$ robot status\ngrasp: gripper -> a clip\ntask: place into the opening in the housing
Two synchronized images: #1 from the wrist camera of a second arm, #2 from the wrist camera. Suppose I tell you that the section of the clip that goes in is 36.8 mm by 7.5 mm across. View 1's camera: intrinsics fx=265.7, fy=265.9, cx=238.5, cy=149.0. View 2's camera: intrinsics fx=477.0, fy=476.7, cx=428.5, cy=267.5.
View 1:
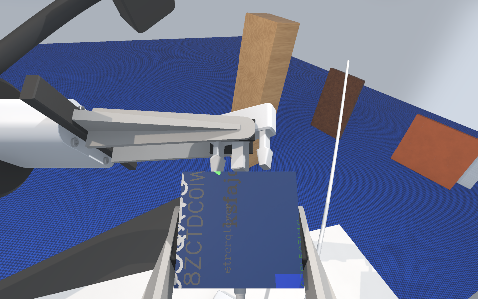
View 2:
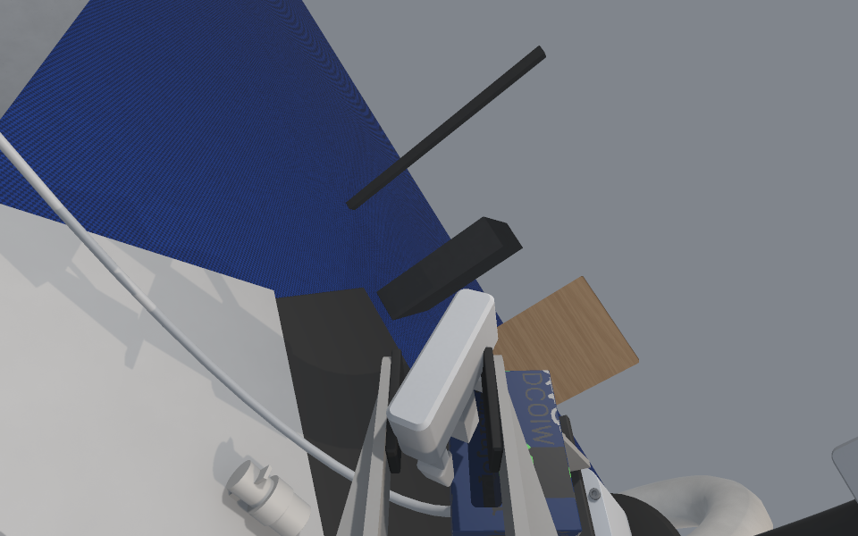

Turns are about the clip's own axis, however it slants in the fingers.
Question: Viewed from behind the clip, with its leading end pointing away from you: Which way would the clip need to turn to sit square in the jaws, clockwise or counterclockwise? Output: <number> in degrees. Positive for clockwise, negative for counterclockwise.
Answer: -27
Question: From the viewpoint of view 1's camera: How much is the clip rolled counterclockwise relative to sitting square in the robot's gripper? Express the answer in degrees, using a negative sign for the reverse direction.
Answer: +27
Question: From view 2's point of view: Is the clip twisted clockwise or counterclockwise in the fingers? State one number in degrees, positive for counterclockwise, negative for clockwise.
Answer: -27
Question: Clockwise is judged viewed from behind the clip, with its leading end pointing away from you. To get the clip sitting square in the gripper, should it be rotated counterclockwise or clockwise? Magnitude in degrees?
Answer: Counterclockwise, 27°
